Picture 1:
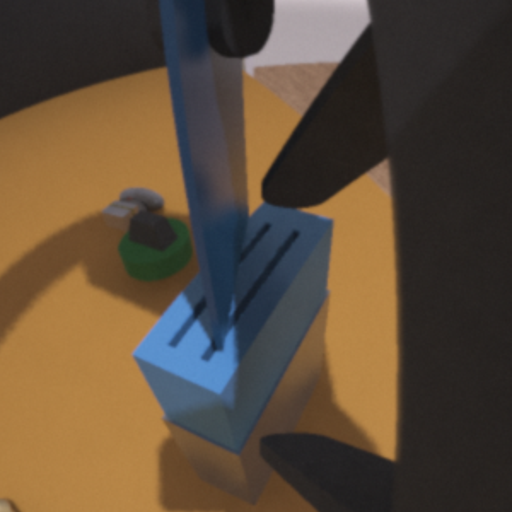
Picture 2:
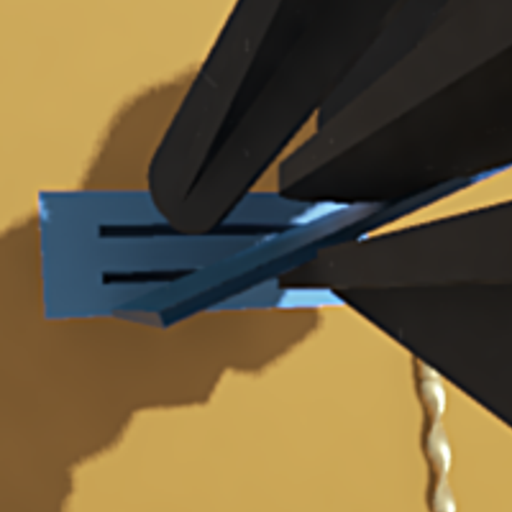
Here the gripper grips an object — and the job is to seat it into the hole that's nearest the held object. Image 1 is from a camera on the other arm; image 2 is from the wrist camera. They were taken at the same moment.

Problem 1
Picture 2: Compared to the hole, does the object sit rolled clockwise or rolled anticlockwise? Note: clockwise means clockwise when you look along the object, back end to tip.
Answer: Anticlockwise
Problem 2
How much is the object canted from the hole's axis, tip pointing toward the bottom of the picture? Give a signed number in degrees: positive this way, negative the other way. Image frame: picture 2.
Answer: 1
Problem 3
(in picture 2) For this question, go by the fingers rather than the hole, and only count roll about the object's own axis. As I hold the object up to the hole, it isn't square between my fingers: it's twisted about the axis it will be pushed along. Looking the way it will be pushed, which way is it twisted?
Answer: Counterclockwise
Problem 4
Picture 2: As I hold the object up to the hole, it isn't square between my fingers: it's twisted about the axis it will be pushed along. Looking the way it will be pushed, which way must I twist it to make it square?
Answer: Clockwise
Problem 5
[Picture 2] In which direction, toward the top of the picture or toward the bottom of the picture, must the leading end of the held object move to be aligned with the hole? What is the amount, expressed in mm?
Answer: 3.1 mm down
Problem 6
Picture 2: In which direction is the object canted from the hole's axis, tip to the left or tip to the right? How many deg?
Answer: 0°
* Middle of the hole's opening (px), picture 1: (225, 275)
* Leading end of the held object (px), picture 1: (234, 270)
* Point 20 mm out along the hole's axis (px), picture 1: (218, 226)
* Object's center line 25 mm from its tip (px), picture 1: (228, 206)
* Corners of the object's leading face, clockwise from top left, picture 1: (243, 216), (249, 216), (224, 347), (216, 347)
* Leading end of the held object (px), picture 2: (227, 261)
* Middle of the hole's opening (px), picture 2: (230, 274)
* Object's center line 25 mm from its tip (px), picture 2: (251, 254)
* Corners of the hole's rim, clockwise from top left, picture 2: (102, 272), (342, 265), (343, 275), (103, 283)
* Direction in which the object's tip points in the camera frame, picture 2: [-0.35, 0.00, 0.94]
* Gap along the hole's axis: 2.4 mm
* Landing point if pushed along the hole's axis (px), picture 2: (225, 262)
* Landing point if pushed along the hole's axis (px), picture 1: (235, 275)
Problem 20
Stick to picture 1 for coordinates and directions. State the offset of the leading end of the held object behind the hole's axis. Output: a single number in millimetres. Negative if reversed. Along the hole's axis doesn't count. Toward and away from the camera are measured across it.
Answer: -1.1
